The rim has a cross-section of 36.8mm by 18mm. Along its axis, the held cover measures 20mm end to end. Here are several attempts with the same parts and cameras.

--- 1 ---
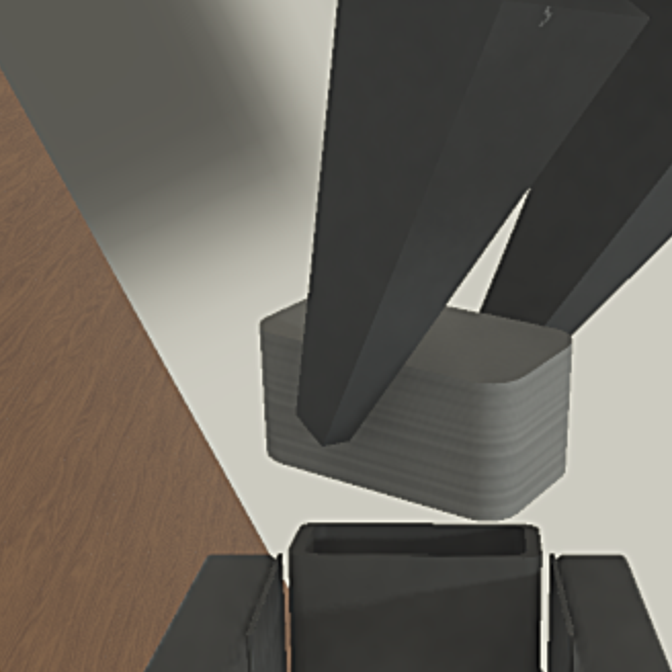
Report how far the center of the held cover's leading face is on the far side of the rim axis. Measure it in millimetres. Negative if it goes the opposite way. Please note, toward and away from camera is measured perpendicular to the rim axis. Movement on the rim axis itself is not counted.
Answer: 0

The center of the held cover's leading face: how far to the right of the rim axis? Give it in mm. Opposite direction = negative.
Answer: 0

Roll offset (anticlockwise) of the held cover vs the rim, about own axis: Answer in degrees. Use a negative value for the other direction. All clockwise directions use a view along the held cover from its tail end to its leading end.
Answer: -30

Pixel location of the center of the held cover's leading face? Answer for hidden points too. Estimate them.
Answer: (414, 460)

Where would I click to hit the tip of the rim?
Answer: (417, 539)

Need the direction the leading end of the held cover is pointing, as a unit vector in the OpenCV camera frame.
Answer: [-0.01, 0.89, 0.46]

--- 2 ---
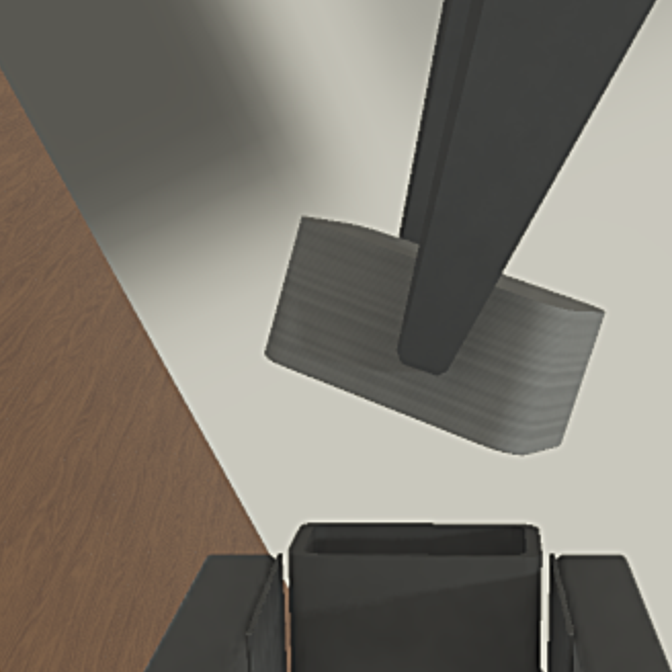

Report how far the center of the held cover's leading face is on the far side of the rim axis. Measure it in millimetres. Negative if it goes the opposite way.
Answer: -2

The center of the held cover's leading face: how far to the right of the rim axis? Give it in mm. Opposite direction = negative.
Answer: -1

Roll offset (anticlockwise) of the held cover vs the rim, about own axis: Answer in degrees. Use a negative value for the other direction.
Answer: -22

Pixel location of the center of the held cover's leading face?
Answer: (412, 400)

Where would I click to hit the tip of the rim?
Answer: (417, 539)

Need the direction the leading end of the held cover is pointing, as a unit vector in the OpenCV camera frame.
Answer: [-0.29, 0.92, 0.24]

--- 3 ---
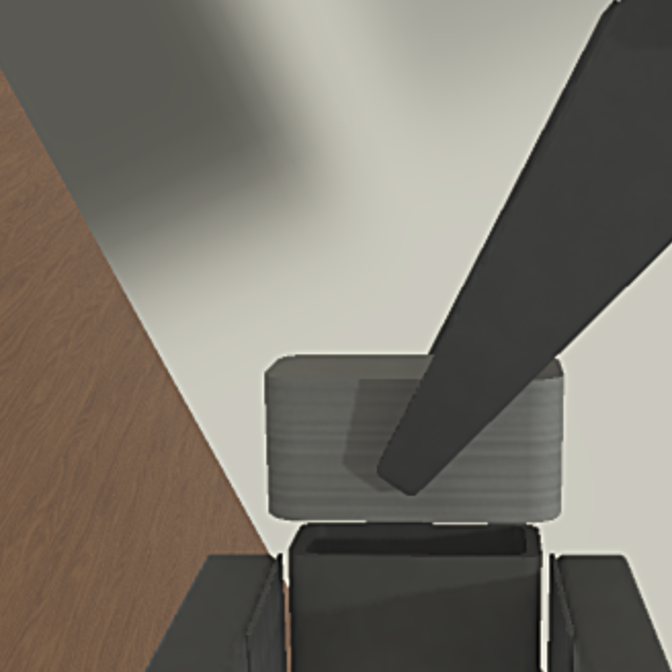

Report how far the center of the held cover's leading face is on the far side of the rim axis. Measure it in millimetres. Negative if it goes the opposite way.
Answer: 0

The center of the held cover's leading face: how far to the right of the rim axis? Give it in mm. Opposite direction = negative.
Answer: 0

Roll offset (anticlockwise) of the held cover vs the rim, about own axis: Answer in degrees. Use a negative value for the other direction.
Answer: 0

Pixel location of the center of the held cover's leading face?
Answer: (416, 501)

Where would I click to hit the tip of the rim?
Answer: (417, 539)

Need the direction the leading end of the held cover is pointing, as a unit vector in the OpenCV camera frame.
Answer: [0.00, 0.97, 0.25]

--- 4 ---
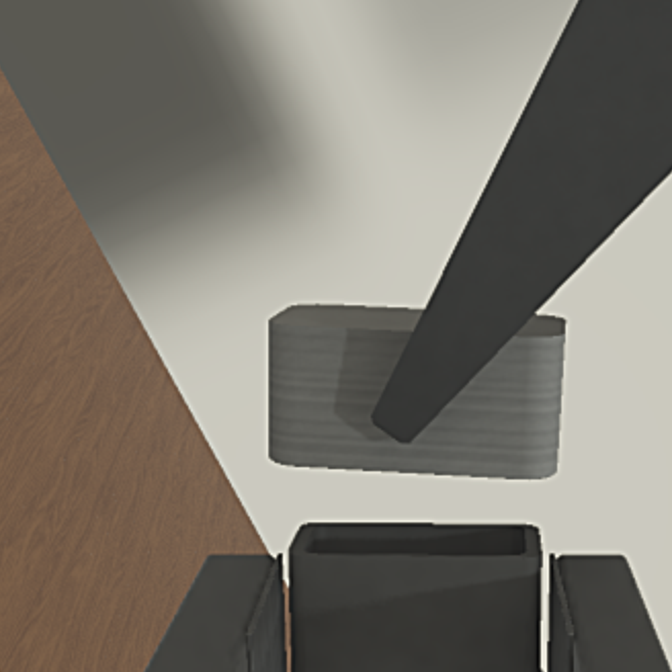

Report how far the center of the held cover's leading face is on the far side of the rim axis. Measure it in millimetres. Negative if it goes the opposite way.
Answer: 4

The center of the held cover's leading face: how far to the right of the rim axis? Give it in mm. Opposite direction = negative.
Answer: 0

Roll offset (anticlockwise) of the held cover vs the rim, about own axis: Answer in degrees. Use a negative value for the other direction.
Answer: -4

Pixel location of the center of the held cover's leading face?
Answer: (417, 454)

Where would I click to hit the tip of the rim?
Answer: (417, 539)

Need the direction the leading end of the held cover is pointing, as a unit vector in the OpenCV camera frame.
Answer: [-0.03, 0.96, 0.27]

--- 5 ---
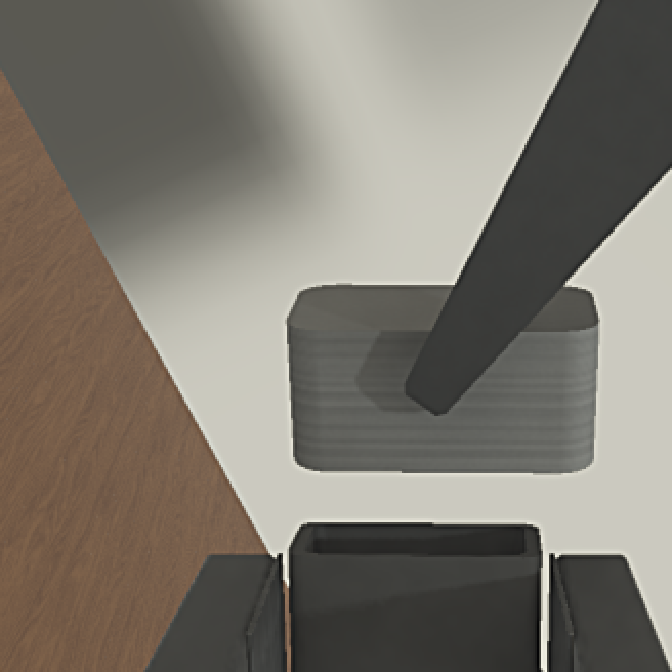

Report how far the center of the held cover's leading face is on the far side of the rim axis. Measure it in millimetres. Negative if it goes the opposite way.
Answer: -3

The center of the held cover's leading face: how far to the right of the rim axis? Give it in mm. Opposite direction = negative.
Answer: 4

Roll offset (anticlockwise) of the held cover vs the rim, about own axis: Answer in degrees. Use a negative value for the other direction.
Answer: 0

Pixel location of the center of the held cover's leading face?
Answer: (444, 442)

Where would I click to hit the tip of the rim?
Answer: (417, 539)

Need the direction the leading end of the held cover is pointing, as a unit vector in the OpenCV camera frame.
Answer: [0.00, 0.91, 0.41]

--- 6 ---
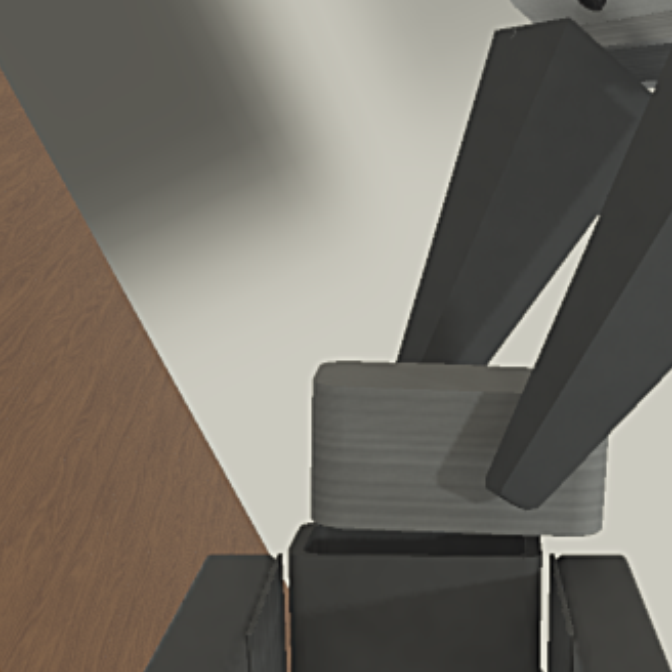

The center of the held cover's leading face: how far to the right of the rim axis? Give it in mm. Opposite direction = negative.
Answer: 6

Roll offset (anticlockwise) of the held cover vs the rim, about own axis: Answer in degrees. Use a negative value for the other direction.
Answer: 2

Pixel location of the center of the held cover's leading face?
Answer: (455, 512)

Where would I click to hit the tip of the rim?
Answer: (417, 539)

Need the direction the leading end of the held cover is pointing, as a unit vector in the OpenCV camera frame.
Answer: [-0.04, 0.97, 0.25]

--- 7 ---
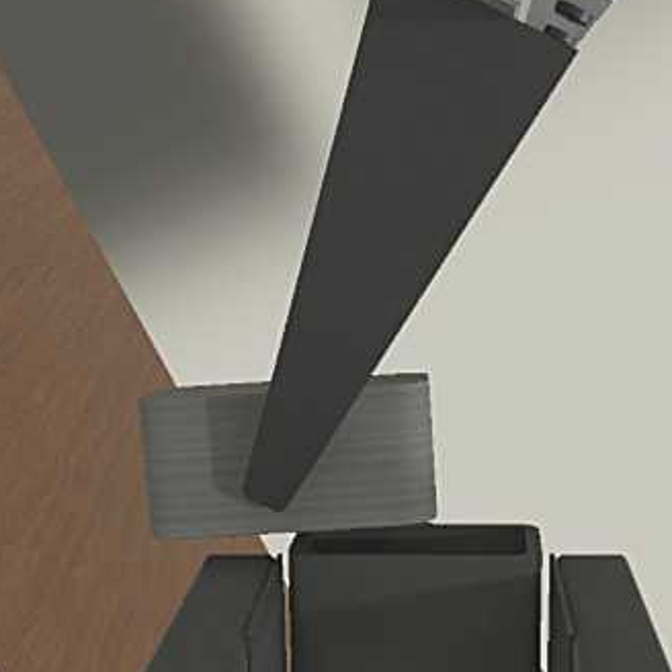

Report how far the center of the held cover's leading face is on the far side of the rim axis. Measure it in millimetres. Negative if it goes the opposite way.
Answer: 5

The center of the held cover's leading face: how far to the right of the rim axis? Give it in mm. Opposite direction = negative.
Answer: -18

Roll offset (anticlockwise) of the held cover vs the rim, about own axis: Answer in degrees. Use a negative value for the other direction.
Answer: 4

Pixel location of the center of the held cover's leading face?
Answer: (298, 518)

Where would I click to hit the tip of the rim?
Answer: (417, 539)

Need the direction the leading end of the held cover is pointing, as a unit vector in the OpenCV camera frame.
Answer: [0.06, 0.99, 0.16]

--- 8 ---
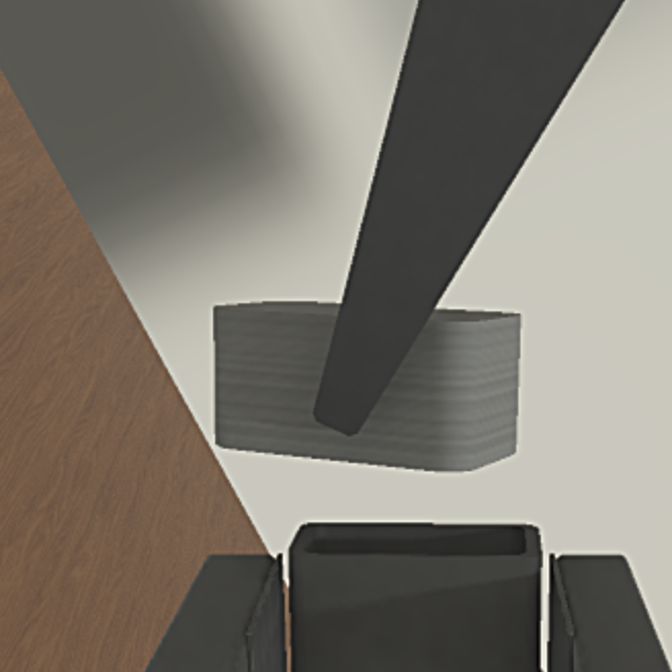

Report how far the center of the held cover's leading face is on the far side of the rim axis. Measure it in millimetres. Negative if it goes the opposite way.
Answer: 1

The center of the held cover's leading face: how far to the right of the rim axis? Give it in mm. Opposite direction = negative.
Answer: -7

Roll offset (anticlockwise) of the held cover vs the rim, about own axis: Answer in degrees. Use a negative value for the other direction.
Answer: -23

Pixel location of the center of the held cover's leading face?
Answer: (365, 448)

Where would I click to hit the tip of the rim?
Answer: (417, 539)

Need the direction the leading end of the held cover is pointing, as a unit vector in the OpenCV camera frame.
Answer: [-0.02, 0.98, 0.20]
